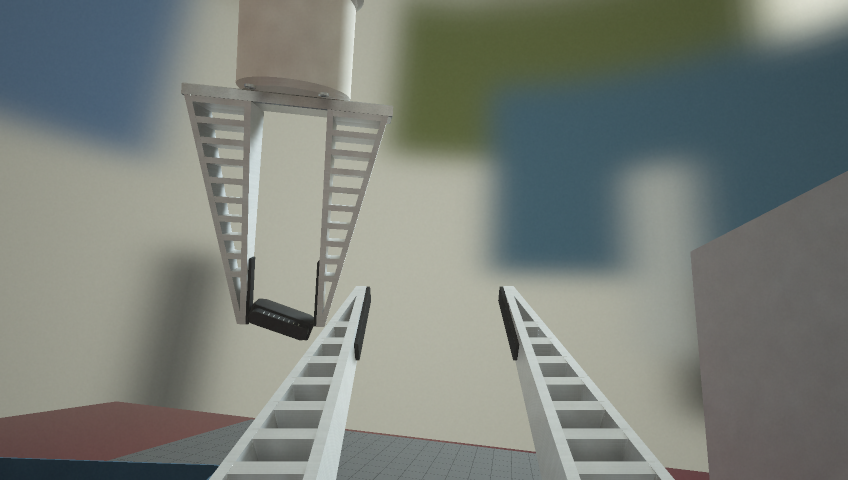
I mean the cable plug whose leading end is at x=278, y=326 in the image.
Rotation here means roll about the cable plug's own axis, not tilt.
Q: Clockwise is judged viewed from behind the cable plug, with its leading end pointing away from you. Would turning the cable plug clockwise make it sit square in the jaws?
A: yes
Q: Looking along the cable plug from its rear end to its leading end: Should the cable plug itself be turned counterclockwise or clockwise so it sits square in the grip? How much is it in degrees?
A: clockwise, 18°
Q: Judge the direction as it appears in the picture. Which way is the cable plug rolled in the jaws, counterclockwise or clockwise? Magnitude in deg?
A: clockwise, 18°
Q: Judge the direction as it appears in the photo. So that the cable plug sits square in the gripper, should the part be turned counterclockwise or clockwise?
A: counterclockwise
